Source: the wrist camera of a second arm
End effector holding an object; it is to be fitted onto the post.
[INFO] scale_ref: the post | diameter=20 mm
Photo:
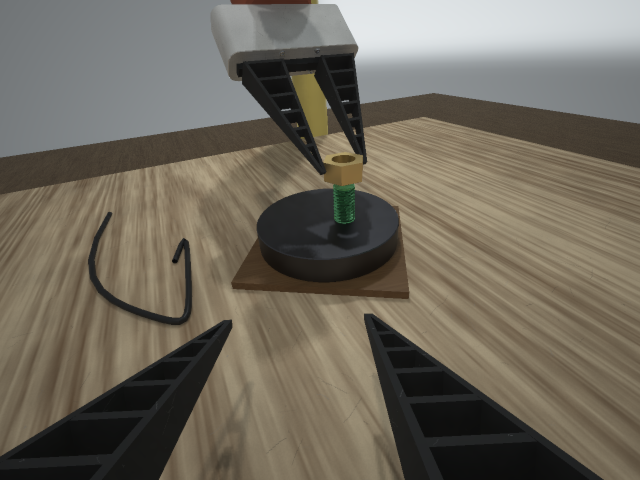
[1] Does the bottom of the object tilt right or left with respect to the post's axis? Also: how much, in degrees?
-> 0 deg
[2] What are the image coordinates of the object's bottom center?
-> [343, 177]
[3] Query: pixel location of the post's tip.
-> [343, 185]
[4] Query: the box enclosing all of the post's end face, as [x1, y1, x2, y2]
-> [333, 181, 354, 189]
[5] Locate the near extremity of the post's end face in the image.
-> [343, 189]
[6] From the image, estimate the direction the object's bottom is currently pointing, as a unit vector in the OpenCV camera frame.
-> [0.04, 0.85, 0.52]
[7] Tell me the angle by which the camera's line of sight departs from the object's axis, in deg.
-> 68 deg
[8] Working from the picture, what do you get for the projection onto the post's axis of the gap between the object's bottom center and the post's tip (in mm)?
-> 6.8 mm
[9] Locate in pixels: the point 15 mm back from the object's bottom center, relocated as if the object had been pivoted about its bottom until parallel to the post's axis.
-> [343, 161]
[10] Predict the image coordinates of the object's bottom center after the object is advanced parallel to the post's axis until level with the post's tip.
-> [344, 185]
